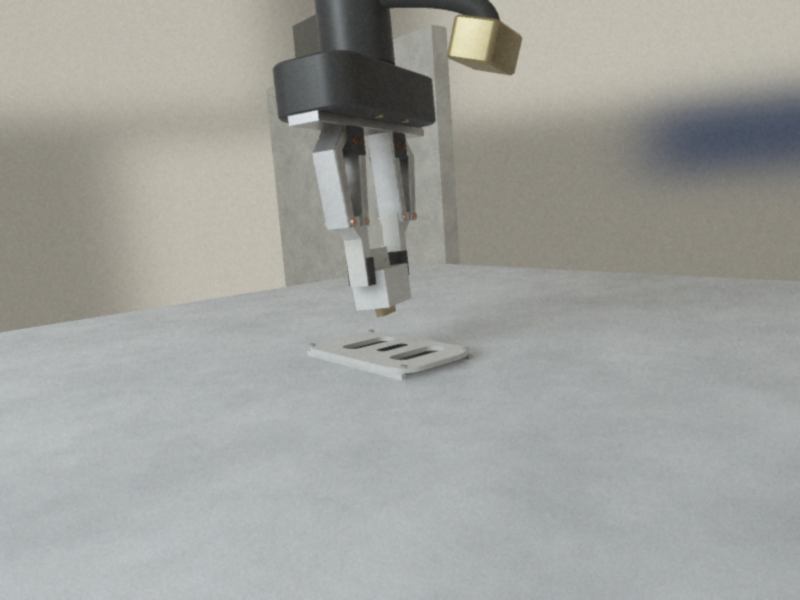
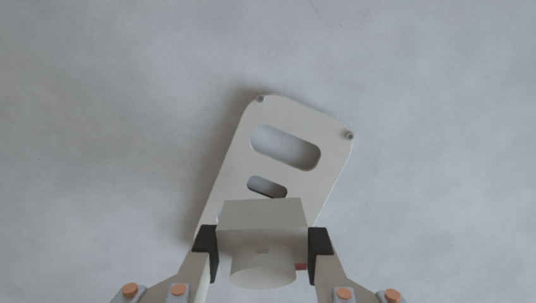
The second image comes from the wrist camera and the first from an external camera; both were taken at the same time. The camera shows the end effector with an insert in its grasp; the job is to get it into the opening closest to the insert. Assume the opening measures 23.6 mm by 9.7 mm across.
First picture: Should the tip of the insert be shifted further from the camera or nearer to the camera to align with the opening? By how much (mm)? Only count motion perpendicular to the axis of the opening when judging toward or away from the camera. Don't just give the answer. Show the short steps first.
The first picture: leading end at (386, 313), opening at (392, 347)
The second picture: leading end at (263, 212), opening at (267, 188)
Let g be the gap along the axis, d the offset away from the first picture's camera, and s the offset to the right in the first picture
s ≈ -2.3 mm
In the first picture it looks 22.6 mm out along the axis: 0.97 g + 0.23 d = 22.6
In the second picture it looks -1.9 mm across the axis (right is positive): -0.88 d - 0.47 s = -1.9
Solving: g = 22.5 mm, d = 3.4 mm
Answer: 3.4 mm nearer
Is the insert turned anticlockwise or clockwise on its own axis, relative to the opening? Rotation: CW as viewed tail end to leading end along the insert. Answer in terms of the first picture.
anticlockwise
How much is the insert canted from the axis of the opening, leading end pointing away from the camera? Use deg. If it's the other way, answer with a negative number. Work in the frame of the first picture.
-3
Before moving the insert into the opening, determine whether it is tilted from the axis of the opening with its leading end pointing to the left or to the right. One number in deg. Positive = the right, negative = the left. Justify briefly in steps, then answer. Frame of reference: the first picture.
Leading end at (386, 313)
30 mm back along its center line: (379, 269)
If it were straight, that would be at (383, 269)
The difference has a component of 3.6 px to the left
At about 1.51 px/mm, that's 3.6 / 1.51 = 2.4 mm
Its tail end leans asin(2.4 / 30) = 5° that way, so its leading end points to the right
Answer: 5
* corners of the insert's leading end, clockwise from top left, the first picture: (375, 317), (388, 311), (396, 310), (384, 316)
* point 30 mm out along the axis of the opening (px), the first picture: (389, 303)
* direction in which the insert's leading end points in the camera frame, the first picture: [0.15, 0.98, 0.11]
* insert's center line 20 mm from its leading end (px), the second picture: (263, 237)
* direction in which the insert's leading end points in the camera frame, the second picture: [0.00, -0.37, 0.93]
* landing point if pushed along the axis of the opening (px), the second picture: (263, 194)
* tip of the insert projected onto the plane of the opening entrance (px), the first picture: (388, 346)
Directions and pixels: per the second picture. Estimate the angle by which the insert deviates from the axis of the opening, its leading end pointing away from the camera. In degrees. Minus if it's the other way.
-5
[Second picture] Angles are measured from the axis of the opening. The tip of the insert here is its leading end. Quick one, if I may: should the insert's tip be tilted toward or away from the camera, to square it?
Away
